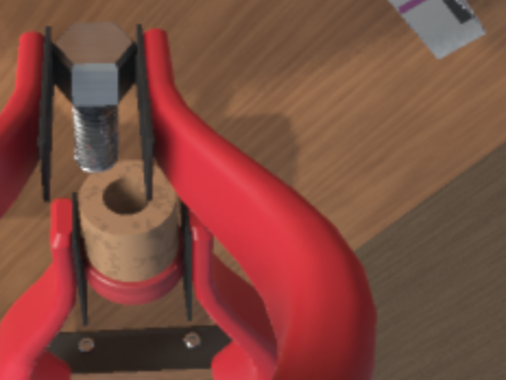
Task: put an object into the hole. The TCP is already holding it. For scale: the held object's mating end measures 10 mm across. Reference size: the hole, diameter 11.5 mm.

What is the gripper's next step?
Tilt the object's rear end 4° to the left, pivoting on its tip. Move the object 6 mm to the right. Then slide it straight in.
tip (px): (96, 157)
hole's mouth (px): (127, 195)
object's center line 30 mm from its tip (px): (94, 52)
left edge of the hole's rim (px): (102, 198)
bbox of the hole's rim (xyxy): [102, 177, 151, 215]
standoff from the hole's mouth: 13 mm
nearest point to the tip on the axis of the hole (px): (122, 156)
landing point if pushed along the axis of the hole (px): (102, 197)
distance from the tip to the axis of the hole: 6 mm
